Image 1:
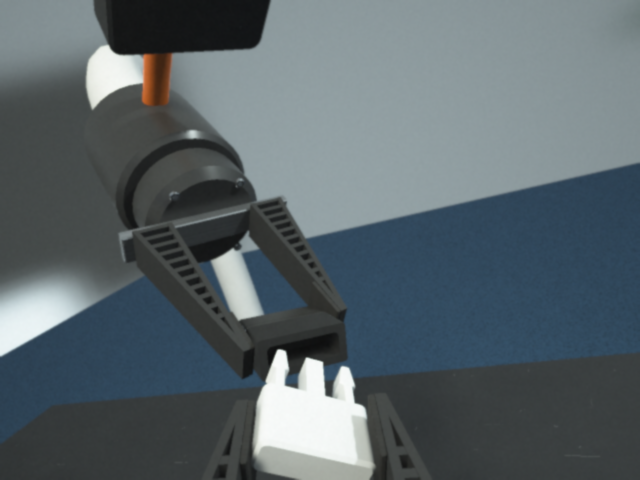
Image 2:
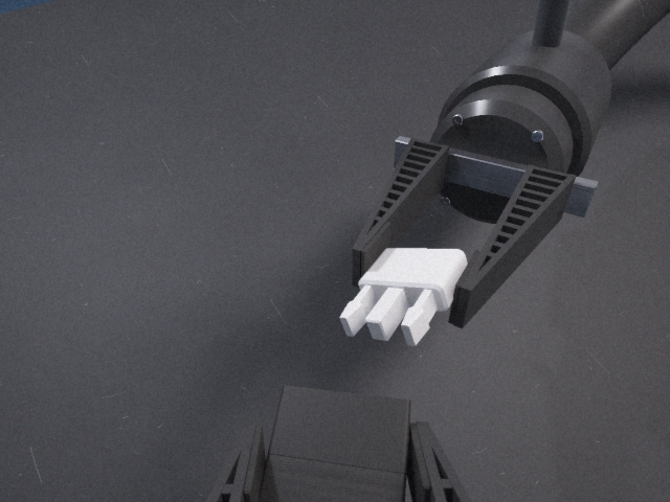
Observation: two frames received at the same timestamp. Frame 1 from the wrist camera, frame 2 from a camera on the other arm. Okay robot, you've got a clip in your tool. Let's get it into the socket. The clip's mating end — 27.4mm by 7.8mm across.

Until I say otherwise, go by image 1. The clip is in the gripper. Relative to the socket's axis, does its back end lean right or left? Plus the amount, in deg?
19° left

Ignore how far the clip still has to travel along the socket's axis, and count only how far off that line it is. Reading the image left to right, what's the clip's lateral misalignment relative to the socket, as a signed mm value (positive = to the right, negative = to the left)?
-6 mm

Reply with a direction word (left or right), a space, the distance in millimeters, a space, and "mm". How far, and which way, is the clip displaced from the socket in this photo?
left 6 mm

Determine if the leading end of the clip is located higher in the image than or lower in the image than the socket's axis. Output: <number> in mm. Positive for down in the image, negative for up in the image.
-2

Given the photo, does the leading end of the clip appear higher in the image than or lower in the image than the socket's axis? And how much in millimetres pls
2 mm higher

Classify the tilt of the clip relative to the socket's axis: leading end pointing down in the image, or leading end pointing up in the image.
up

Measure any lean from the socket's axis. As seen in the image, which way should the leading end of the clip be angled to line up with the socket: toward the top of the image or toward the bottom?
bottom

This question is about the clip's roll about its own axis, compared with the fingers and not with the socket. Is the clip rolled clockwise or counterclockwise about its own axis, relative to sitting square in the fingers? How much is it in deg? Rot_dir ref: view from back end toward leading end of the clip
21° clockwise

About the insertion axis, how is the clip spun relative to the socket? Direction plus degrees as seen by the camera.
CW 21°

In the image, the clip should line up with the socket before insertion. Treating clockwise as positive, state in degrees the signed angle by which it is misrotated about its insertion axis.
+21°

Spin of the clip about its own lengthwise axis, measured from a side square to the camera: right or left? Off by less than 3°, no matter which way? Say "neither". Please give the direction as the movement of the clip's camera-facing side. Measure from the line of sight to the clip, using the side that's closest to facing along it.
right
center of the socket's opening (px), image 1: (304, 351)
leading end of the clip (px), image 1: (310, 368)
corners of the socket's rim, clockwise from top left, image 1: (266, 347), (338, 331), (340, 354), (269, 372)
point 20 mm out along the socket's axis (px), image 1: (325, 370)
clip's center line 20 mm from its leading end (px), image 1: (311, 414)
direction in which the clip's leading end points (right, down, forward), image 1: [-0.04, -0.39, 0.92]
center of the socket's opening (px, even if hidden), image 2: (347, 401)
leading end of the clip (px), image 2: (375, 331)
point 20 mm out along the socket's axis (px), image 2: (356, 336)
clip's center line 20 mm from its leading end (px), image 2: (403, 290)
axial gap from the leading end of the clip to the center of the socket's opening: 21 mm
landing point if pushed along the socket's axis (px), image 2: (367, 400)
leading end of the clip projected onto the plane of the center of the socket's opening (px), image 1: (289, 348)

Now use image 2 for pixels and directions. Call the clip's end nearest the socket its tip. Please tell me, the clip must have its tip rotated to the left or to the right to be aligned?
To the right.

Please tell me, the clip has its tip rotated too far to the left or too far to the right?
Too far to the left.
